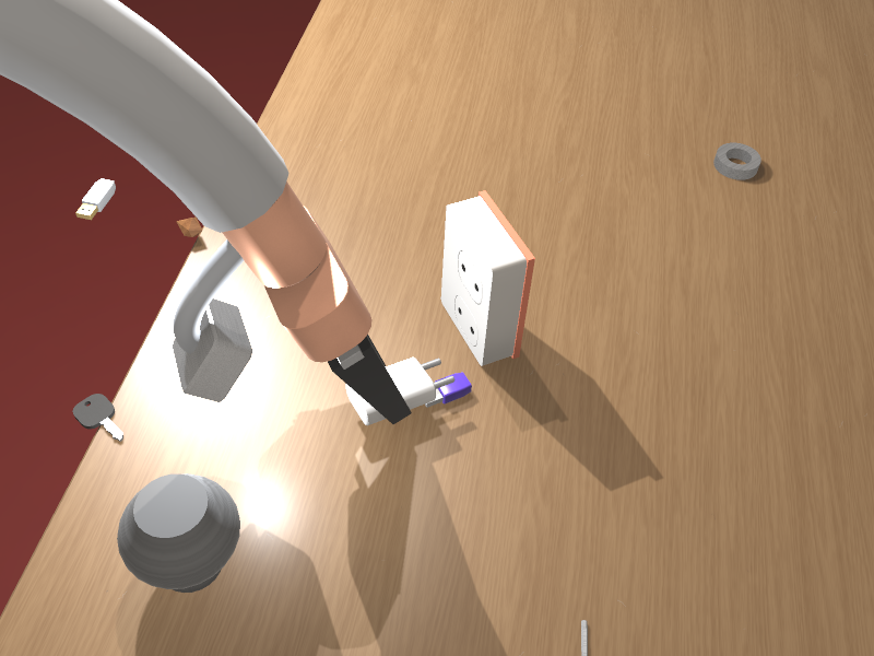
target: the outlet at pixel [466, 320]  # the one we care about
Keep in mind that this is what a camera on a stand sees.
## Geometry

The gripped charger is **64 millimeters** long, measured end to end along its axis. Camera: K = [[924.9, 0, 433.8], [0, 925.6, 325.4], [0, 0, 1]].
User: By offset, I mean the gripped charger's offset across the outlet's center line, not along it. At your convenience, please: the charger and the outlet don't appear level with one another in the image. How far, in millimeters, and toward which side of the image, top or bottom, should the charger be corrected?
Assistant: Toward the top, 27 mm

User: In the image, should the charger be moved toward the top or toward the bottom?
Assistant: Top

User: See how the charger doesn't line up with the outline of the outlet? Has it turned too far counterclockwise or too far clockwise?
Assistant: counterclockwise

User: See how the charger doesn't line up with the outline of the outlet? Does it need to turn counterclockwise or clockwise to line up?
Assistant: clockwise

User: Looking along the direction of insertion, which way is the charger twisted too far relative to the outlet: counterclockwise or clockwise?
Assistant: counterclockwise

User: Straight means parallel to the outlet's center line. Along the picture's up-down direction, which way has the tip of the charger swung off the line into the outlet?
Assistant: Upward

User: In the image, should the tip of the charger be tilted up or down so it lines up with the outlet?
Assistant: down

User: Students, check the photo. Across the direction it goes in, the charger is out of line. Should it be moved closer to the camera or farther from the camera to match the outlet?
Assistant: Farther

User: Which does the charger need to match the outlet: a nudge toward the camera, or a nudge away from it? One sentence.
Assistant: It needs a nudge away from the camera.
